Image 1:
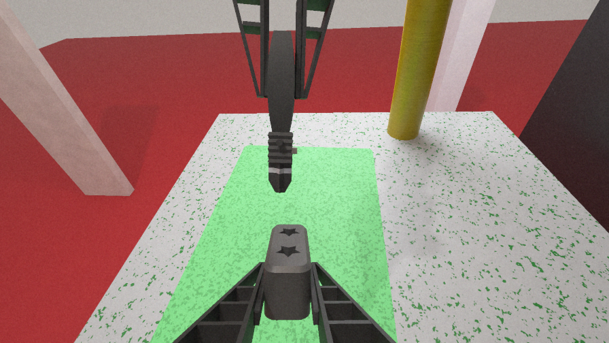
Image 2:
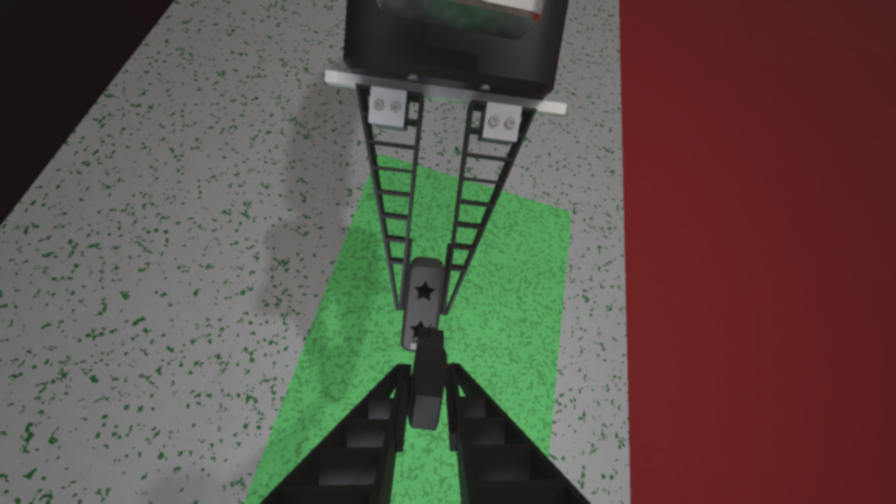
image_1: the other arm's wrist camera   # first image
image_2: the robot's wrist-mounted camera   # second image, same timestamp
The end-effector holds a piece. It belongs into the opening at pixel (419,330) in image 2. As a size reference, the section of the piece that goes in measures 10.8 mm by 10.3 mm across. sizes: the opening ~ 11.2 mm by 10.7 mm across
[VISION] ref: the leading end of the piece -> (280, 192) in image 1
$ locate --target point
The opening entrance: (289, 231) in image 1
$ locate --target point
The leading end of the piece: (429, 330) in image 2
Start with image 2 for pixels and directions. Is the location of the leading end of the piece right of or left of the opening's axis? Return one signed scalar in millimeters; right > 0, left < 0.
5.0
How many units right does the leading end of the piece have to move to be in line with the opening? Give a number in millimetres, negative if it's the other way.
-5.0
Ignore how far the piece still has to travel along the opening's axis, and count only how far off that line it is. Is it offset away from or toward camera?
Toward
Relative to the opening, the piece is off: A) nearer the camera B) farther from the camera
A
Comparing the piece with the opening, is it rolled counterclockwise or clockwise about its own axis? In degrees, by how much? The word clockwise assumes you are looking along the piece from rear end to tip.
clockwise, 2°
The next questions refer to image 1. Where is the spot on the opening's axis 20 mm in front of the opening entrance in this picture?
(289, 194)
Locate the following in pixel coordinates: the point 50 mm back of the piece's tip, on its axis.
(282, 82)
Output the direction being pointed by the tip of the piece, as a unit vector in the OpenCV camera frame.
[-0.03, 0.99, 0.16]
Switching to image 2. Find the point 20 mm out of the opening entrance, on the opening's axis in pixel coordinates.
(418, 344)
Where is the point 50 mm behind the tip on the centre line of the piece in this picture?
(427, 380)
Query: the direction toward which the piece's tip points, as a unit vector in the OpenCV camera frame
[-0.03, -0.14, 0.99]
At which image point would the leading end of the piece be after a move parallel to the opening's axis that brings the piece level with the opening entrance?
(430, 315)
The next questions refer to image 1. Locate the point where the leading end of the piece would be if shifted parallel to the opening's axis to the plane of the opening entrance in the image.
(279, 238)
